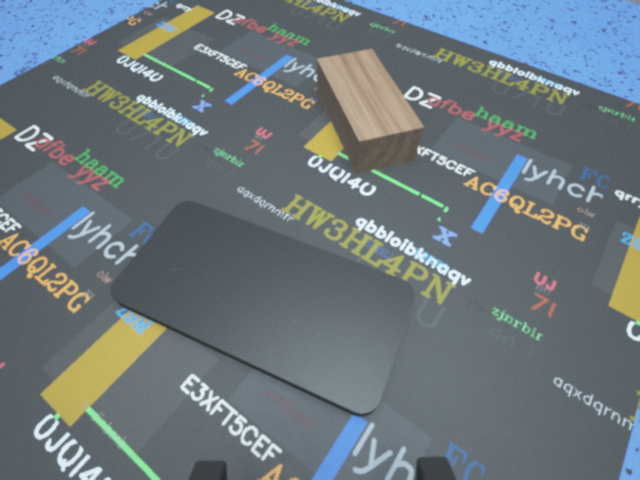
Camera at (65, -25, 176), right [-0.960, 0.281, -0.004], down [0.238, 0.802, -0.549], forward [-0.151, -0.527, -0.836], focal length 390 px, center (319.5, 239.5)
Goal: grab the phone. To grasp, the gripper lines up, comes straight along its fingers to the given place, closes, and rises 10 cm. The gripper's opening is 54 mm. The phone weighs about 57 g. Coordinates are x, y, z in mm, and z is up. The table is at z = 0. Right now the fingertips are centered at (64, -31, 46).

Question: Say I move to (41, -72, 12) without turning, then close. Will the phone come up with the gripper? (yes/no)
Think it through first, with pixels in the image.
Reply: Open fingertips: (281, 351) and (408, 349)
Their height above the table: 12 mm
Way in: clear.
Between the pads: nothing. They close 2 mm to the side of it.
Answer: no
